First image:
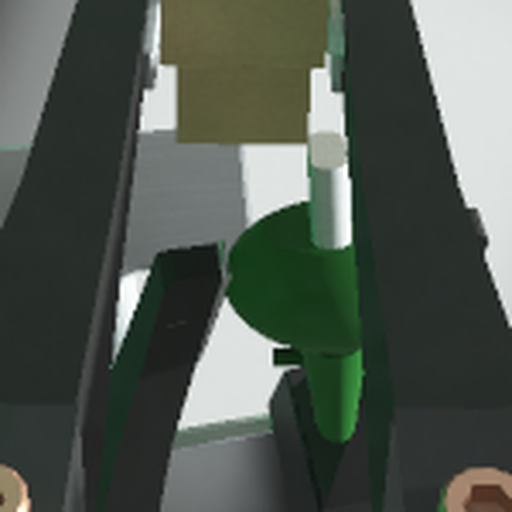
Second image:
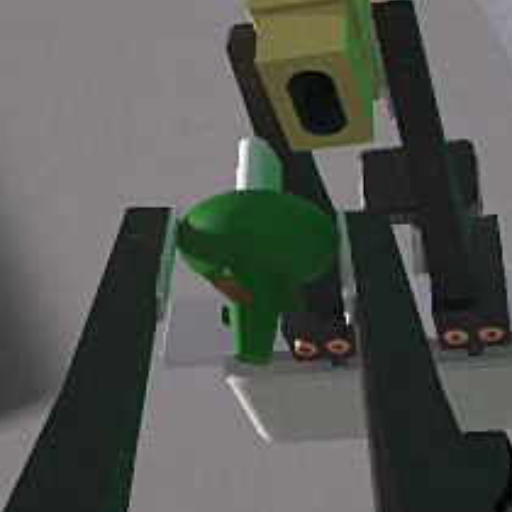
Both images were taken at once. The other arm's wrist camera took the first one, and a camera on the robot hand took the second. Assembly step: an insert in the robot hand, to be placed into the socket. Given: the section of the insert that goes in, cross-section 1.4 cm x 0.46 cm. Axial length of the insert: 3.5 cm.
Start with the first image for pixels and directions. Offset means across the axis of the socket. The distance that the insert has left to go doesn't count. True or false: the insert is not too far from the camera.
True

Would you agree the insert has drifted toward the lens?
Yes

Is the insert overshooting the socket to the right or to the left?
right

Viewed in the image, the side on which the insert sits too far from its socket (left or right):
Right

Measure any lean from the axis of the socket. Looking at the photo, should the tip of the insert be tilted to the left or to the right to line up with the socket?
To the right.

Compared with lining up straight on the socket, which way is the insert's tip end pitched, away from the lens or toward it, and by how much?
Away from the lens, 14°
